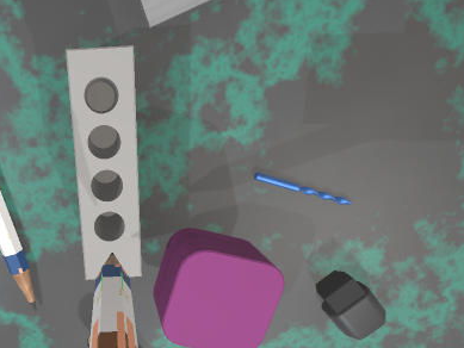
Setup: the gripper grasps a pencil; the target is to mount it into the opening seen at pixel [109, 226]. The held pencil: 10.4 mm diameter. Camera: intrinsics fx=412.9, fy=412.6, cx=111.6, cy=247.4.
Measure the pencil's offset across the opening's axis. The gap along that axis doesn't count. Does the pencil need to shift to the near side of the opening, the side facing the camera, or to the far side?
near

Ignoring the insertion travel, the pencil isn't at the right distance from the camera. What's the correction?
Bring it closer to the camera.

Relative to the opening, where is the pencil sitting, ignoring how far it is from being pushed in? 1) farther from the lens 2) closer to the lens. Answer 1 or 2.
1

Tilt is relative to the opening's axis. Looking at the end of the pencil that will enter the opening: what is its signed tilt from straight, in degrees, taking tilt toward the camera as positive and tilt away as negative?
-2°

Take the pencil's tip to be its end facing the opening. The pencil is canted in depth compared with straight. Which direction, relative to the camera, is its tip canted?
Away from the camera
